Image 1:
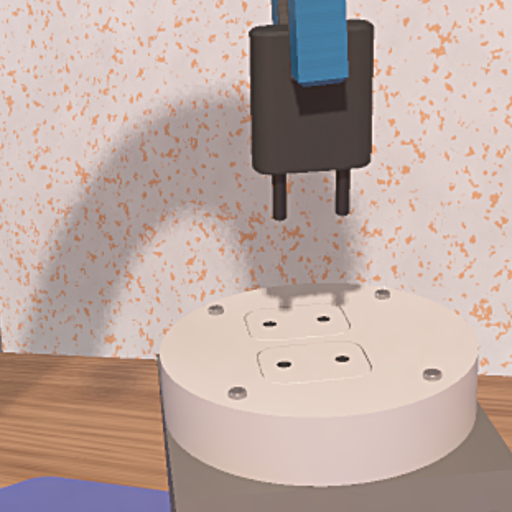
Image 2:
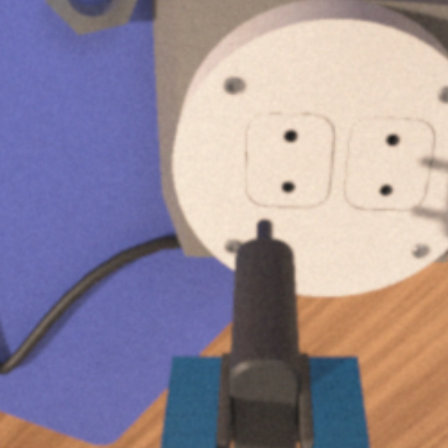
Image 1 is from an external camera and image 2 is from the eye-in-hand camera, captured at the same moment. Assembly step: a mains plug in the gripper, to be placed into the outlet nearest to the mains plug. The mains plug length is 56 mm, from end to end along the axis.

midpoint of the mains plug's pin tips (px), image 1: [311, 216]
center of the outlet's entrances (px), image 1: [313, 361]
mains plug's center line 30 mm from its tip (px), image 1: [311, 118]
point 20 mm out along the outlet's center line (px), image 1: [311, 305]
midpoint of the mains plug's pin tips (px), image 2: [264, 253]
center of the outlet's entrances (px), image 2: [289, 162]
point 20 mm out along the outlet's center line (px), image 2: [291, 193]
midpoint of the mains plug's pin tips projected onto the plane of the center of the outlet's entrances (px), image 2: [264, 159]
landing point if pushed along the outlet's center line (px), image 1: [315, 372]
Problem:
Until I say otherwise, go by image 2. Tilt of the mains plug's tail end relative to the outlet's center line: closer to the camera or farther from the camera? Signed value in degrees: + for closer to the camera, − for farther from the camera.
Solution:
-2
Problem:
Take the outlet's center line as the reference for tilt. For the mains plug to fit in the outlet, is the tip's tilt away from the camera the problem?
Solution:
No
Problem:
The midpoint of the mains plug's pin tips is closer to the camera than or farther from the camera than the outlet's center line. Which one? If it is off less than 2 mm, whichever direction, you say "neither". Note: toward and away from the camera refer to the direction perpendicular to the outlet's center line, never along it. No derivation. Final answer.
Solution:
neither
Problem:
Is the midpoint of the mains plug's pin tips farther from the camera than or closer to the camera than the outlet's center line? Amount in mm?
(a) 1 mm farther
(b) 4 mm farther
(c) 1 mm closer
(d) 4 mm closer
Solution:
c
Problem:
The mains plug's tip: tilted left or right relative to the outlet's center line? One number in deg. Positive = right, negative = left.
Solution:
0
